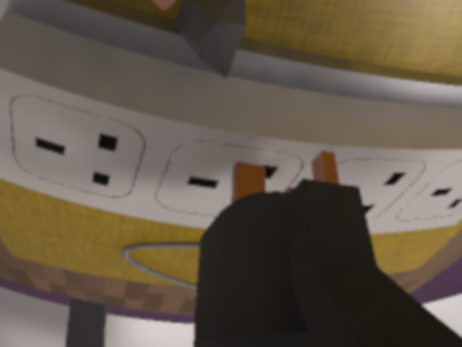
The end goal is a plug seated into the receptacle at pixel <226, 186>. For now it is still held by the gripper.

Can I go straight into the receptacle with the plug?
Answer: No. Swing the plug's tail end 5° to the right and 3° toward the viewer, pivoting on its leading end. Shift the plug 14.7 mm to the left and 17.6 mm away from the viewer. Then push it straight in.
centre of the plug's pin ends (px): (274, 170)
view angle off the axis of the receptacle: 59°
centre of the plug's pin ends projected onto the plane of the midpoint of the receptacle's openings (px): (271, 152)
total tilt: 6°
